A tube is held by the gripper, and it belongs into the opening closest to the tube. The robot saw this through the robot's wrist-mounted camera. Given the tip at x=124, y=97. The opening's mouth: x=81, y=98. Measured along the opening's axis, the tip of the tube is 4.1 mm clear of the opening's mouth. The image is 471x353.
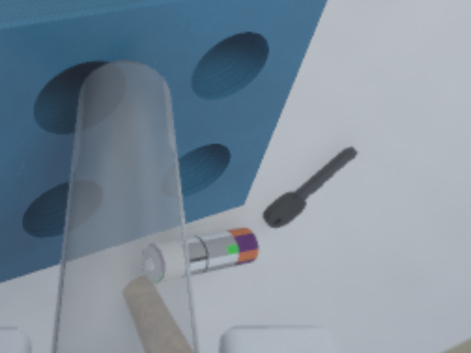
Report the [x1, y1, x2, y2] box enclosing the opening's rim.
[33, 61, 126, 134]
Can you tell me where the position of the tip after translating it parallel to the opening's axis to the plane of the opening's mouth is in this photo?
x=116, y=84
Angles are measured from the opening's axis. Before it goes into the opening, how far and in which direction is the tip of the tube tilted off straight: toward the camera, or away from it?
23° away from the camera
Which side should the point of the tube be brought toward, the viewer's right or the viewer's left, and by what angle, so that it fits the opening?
The viewer's left, 17°
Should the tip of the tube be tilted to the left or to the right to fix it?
The tip should be tilted to the left.
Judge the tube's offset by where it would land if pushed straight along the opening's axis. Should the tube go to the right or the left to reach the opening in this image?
The left
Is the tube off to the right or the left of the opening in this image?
The right
